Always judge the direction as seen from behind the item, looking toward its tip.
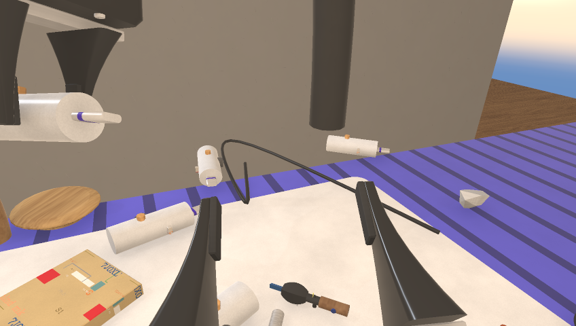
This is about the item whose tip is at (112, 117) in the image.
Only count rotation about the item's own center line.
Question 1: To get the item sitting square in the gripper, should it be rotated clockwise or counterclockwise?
clockwise
